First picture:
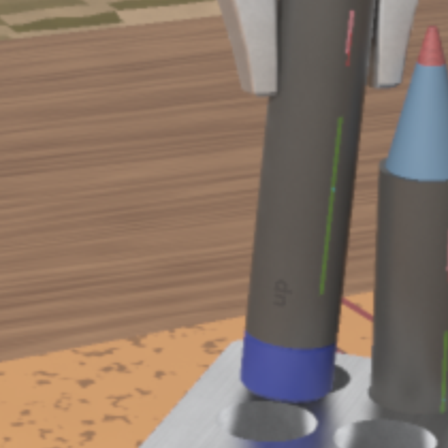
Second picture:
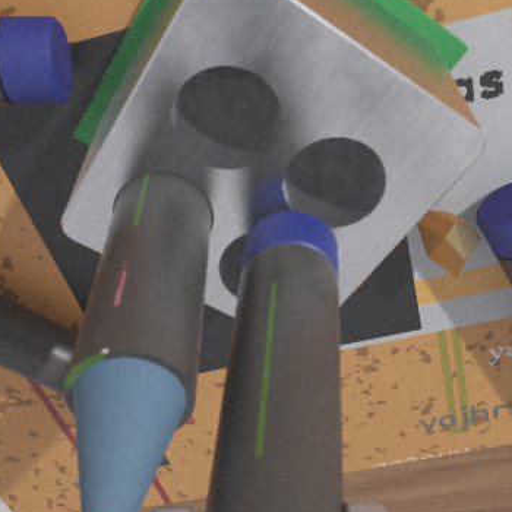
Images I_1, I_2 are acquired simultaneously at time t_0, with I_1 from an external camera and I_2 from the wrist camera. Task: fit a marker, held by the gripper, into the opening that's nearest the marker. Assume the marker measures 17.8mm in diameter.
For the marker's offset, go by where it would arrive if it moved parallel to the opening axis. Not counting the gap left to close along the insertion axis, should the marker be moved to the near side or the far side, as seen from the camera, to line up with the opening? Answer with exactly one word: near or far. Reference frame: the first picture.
far
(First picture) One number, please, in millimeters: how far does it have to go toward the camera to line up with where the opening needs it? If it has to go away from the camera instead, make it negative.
-6.9 mm
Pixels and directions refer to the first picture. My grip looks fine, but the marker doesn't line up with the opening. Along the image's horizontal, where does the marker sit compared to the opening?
To the left of it.
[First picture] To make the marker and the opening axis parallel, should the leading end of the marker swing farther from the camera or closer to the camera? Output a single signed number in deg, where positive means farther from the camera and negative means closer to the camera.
1
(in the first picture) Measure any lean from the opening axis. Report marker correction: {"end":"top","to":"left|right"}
{"end":"top","to":"left"}
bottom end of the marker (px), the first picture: [285, 386]
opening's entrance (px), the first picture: [301, 376]
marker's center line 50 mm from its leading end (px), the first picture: [312, 137]
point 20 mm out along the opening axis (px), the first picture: [304, 280]
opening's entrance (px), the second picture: [266, 269]
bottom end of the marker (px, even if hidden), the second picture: [291, 247]
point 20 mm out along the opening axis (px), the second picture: [267, 337]
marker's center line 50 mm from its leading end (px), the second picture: [278, 456]
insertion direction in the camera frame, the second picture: [-0.02, -0.64, 0.77]
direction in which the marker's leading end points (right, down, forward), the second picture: [0.05, -0.64, 0.77]
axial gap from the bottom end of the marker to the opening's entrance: 0.08 cm
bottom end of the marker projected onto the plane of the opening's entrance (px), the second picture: [291, 245]
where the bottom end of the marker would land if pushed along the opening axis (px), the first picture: [285, 390]
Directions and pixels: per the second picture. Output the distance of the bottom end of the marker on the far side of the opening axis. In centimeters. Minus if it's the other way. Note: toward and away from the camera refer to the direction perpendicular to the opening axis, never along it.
-0.54
